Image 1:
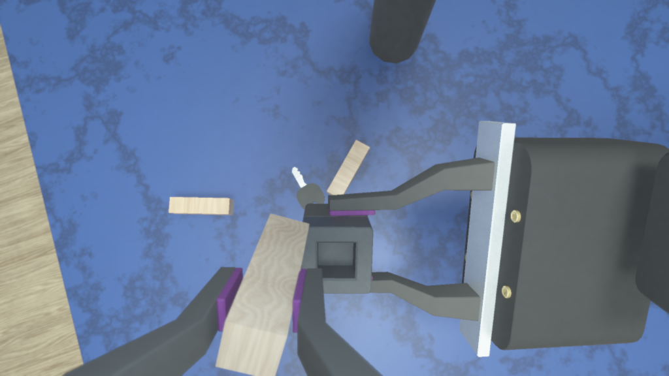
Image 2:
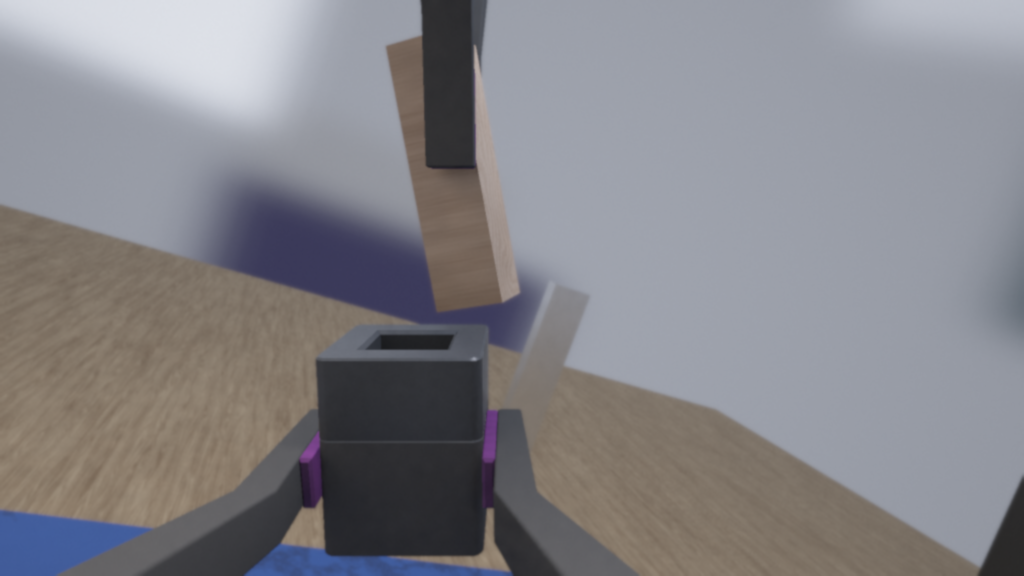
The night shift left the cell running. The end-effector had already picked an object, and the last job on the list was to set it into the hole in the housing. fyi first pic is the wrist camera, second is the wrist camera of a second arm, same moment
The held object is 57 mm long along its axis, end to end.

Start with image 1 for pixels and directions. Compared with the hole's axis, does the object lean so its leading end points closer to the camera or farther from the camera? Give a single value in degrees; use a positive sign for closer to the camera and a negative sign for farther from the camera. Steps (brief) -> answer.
Leading end at (285, 235)
50 mm back along its center line: (256, 331)
If it were straight, that would be at (265, 302)
The difference has a component of 32.0 px farther from the camera
At about 3.52 px/mm, that's 32.0 / 3.52 = 9.1 mm
Its back end leans asin(9.1 / 50) = 10° that way, so its leading end points closer to the camera
So: +10

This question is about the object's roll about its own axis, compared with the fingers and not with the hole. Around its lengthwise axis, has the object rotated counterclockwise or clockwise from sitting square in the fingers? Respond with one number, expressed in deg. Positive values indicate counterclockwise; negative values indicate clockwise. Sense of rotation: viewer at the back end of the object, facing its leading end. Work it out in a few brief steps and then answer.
Across its leading end, its midline runs from (266, 230) to (304, 240)
Square in the fingers, that would run from (265, 234) to (305, 236)
So it's rolled about 15° clockwise
So: -15

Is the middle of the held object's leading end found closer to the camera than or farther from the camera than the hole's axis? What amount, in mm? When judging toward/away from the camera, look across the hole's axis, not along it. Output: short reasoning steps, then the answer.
Image 1: leading end at (285, 235), hole at (336, 261)
Image 2: leading end at (480, 302), hole at (411, 339)
Let g be the gap along the axis, d the offset away from image 1's camera, and s the offset to the right in image 1
s ≈ -20.6 mm
In image 1 it looks -11.2 mm out along the axis: 0.4 g + 0.9 d + 0.15 s = -11.2
In image 2 it looks 7.7 mm out along the axis: 0.97 g + 0.06 d - 0.22 s = 7.7
Solving: g = 3.9 mm, d = -10.8 mm
So: closer, 10.8 mm

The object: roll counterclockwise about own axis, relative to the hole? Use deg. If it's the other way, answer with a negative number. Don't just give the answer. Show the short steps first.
Across its leading end, its midline runs from (266, 230) to (304, 240)
Matched to the hole, that would run from (265, 234) to (305, 236)
So it's rolled about 15° clockwise
So: -15

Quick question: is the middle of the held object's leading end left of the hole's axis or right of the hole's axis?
left

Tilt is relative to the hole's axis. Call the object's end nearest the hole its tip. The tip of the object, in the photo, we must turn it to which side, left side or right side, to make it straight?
left
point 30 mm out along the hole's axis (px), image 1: (339, 299)
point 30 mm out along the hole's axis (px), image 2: (407, 180)
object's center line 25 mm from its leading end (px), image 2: (459, 191)
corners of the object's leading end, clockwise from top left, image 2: (436, 312), (460, 301), (520, 292), (502, 302)
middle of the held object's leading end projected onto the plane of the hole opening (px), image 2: (480, 319)
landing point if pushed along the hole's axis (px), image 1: (286, 232)

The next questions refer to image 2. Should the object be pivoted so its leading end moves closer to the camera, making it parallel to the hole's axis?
no

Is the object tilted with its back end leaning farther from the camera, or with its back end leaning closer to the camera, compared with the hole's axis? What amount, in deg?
farther, 4 degrees
